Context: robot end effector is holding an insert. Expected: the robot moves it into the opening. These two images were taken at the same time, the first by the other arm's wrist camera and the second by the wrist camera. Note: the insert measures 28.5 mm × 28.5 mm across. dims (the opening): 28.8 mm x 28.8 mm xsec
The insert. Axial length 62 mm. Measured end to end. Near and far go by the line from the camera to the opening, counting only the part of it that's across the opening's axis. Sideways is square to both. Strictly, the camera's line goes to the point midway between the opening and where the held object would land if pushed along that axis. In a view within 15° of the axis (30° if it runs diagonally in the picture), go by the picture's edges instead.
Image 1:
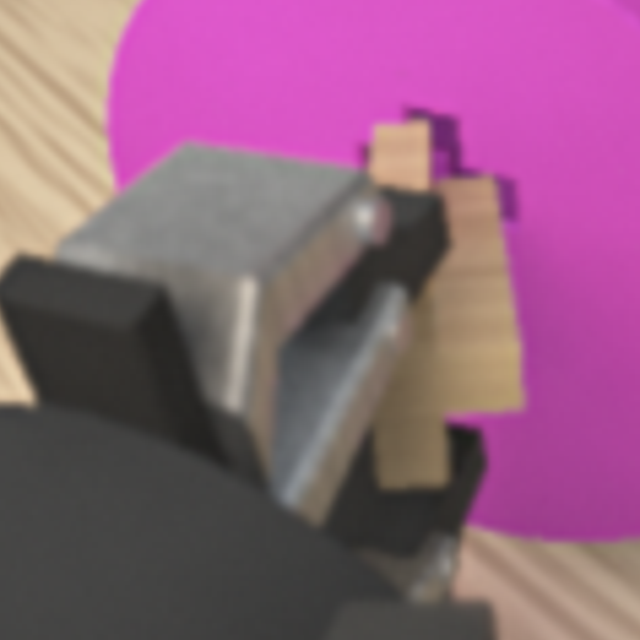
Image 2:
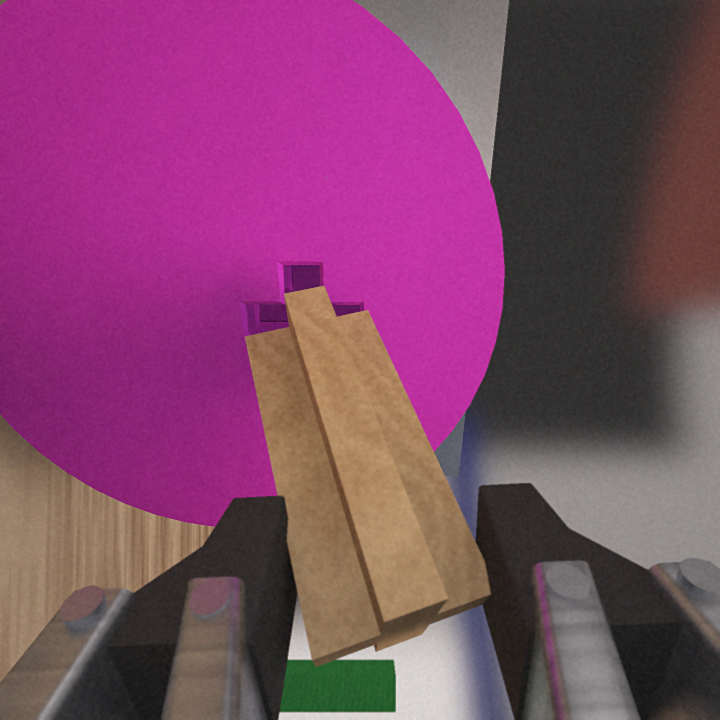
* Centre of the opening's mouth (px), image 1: (436, 185)
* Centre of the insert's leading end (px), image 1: (407, 207)
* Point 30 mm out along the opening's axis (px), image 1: (350, 295)
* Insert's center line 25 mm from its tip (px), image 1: (406, 266)
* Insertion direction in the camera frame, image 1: [0.37, -0.58, 0.73]
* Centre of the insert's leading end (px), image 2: (309, 335)
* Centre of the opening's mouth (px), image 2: (303, 322)
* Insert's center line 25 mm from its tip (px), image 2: (338, 424)
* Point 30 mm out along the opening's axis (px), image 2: (284, 370)
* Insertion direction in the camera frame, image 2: [0.00, -0.38, 0.92]
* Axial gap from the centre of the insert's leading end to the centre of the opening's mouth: 10.0 mm
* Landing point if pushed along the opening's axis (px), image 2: (313, 322)
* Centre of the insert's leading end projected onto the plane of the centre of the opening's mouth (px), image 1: (435, 173)
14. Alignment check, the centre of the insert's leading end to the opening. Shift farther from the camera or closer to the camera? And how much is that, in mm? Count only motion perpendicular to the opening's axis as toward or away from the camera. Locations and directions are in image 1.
2.2 mm farther
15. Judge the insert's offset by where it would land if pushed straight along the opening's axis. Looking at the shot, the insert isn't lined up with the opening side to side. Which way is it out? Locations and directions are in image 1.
Left
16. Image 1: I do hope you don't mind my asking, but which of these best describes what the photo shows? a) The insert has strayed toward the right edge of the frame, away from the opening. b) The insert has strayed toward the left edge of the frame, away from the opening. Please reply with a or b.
b
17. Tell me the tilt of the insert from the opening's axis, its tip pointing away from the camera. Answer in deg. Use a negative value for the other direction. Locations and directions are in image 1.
+31
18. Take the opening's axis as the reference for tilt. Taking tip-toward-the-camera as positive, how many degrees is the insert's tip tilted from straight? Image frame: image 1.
-31 degrees
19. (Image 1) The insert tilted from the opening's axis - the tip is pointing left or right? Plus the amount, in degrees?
12° left
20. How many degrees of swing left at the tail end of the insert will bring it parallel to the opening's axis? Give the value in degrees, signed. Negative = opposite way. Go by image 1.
+12
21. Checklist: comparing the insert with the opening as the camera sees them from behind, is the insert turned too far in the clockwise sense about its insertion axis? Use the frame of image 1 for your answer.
No
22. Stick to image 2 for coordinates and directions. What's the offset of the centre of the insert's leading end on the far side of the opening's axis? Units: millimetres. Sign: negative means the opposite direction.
-1.0
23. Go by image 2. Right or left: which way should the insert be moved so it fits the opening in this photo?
left
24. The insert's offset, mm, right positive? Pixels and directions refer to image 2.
2.5 mm
